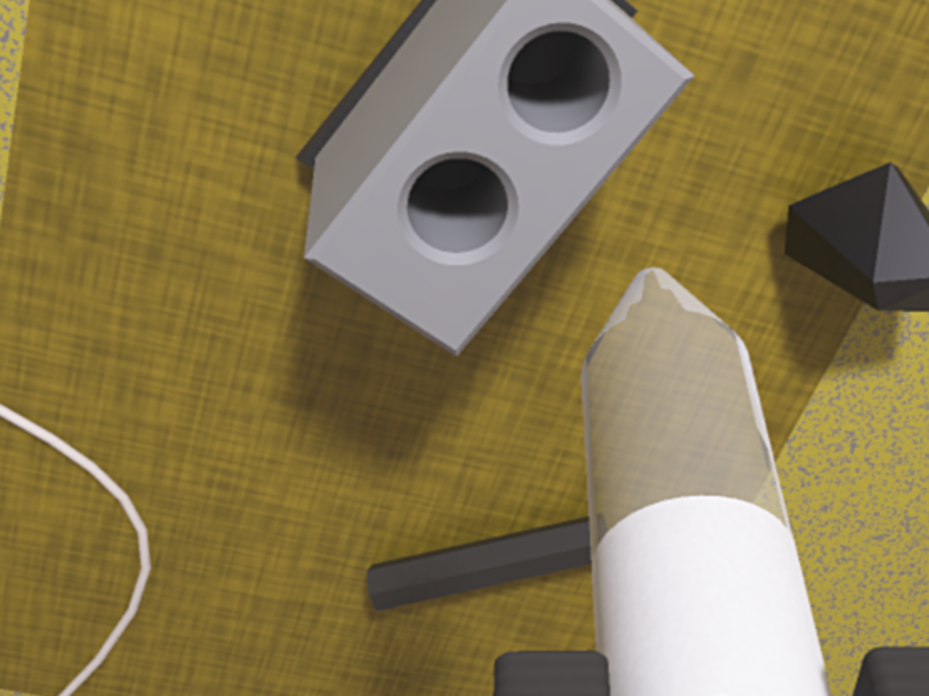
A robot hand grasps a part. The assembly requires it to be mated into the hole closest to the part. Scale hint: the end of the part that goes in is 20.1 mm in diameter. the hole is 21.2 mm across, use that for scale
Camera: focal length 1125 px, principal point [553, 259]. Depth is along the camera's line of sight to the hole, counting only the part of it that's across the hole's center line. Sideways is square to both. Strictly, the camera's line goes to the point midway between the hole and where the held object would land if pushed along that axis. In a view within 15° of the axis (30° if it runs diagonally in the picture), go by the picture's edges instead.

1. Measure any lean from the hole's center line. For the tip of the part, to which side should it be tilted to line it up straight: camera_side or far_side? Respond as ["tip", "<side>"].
["tip", "far_side"]
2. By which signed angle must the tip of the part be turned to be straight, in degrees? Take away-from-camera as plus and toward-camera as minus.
+7°
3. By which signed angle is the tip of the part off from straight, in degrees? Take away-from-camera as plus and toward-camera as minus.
-7°
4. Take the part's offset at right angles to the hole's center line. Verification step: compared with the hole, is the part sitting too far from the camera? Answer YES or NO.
YES
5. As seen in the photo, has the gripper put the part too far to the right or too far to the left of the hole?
It has put it too far to the left.
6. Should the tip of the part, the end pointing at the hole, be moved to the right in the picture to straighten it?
No
